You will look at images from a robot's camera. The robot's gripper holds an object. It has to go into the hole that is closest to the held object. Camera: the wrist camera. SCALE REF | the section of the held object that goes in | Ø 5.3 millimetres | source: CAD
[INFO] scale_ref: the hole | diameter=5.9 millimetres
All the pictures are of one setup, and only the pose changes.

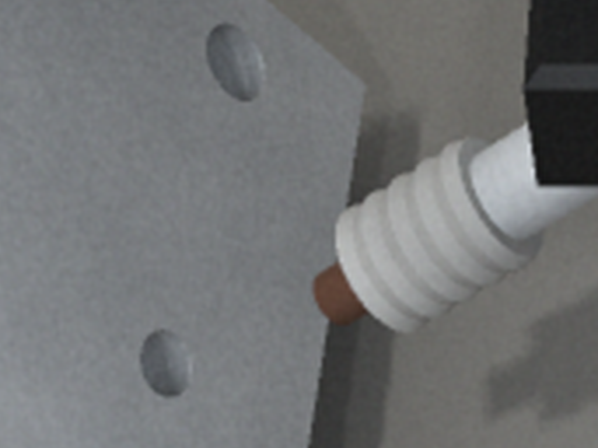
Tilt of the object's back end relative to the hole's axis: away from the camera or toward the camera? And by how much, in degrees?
Away, 4 deg
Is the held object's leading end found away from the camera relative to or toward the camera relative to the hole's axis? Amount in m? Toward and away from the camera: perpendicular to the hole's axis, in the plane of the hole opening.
Away, 0.007 m
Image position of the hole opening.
(166,363)
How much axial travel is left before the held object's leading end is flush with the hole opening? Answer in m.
0.013 m

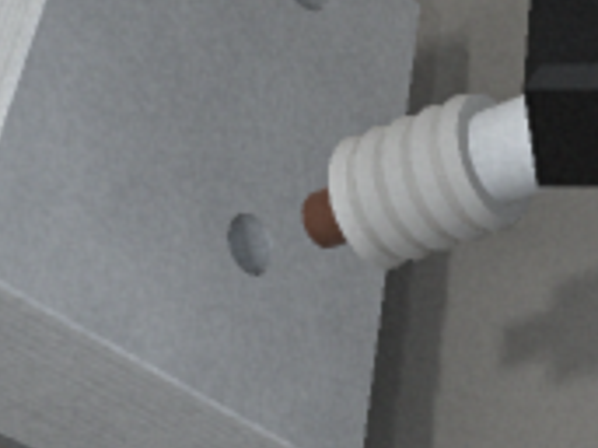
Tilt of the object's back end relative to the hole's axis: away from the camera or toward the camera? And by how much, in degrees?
0 deg
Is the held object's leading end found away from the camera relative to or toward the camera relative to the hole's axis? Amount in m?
0.000 m
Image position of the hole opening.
(250,244)
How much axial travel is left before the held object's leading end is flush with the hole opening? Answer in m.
0.008 m

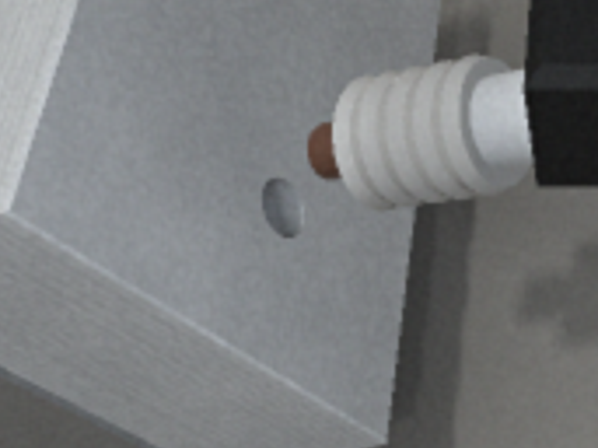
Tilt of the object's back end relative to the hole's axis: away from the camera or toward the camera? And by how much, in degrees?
Toward, 5 deg
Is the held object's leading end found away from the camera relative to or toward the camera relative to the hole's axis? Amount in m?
Toward, 0.002 m
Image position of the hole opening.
(283,207)
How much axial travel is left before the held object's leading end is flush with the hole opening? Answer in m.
0.008 m

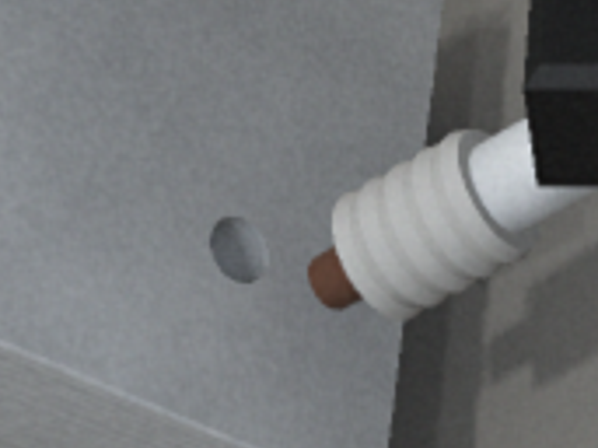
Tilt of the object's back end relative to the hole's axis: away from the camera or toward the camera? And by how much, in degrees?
Away, 11 deg
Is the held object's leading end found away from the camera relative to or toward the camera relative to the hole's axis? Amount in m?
Away, 0.006 m
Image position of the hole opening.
(239,249)
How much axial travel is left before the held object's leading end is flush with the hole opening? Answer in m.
0.001 m

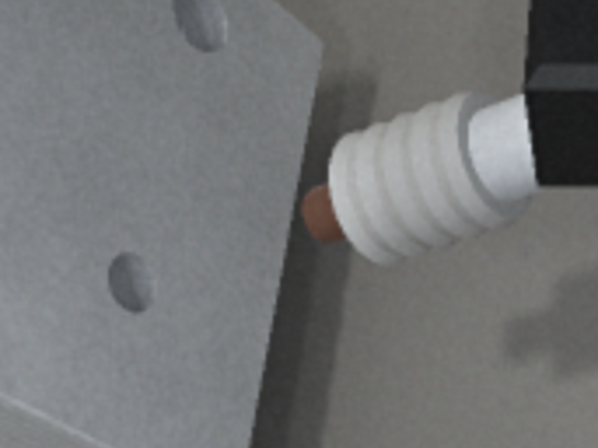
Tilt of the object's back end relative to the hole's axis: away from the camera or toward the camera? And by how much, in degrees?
0 deg
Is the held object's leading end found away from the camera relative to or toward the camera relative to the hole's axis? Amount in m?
0.000 m
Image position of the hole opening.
(132,282)
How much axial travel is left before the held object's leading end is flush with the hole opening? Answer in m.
0.023 m

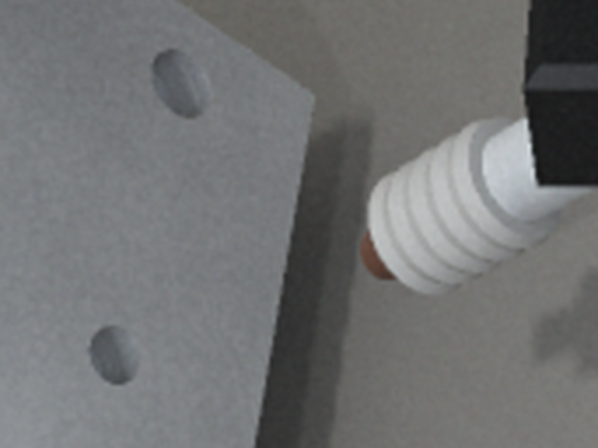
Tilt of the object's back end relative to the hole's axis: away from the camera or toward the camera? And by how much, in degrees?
Toward, 7 deg
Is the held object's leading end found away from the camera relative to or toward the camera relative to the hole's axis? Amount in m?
Away, 0.007 m
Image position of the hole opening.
(115,355)
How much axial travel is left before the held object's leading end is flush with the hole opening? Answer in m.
0.029 m

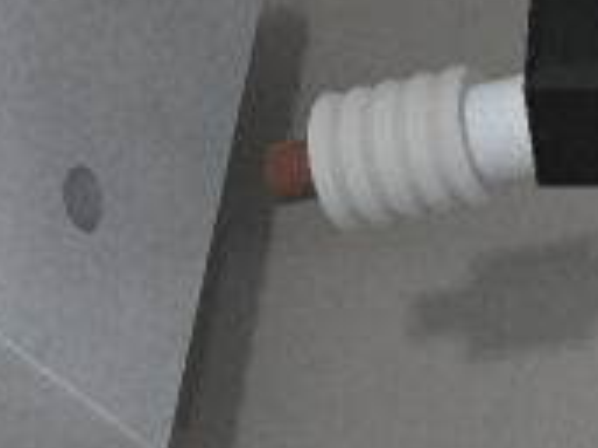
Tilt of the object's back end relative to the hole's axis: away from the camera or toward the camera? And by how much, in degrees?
0 deg
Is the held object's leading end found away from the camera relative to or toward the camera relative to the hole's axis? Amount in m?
Away, 0.001 m
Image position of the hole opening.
(85,199)
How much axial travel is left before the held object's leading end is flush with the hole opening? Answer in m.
0.018 m

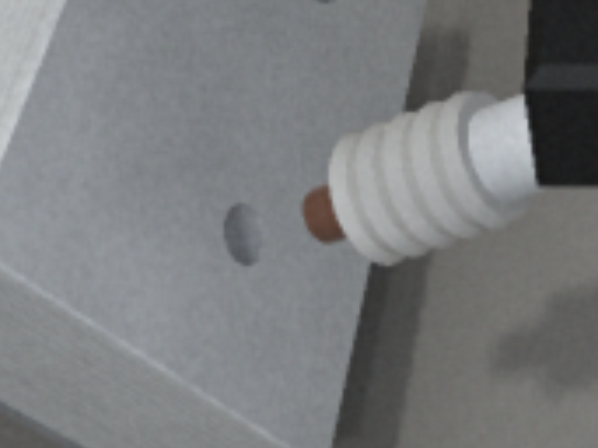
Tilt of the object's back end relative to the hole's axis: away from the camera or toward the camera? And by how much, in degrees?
Toward, 1 deg
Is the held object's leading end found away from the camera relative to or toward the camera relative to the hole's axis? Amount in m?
Toward, 0.003 m
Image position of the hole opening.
(244,234)
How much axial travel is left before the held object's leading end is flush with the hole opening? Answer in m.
0.011 m
